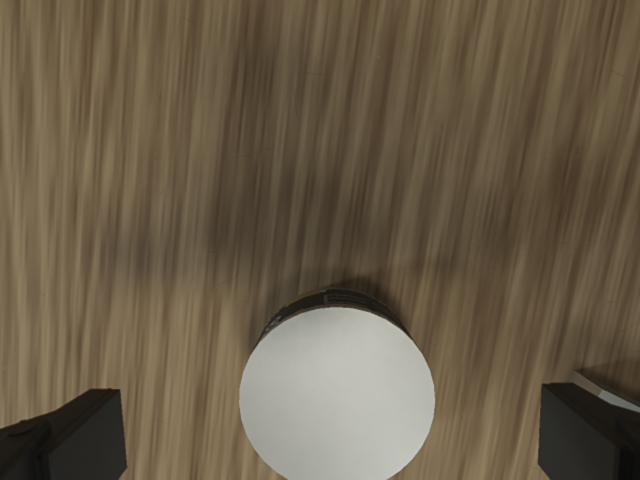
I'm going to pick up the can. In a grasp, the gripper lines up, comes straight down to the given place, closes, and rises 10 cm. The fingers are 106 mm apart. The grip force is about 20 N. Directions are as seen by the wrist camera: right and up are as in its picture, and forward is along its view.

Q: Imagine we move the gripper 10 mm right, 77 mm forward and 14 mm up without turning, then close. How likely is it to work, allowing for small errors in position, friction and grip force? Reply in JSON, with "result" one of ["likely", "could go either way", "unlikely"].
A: {"result": "could go either way"}

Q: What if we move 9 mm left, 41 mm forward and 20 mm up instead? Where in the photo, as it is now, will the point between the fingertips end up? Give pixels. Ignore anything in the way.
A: [302, 313]

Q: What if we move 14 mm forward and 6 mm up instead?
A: [328, 381]
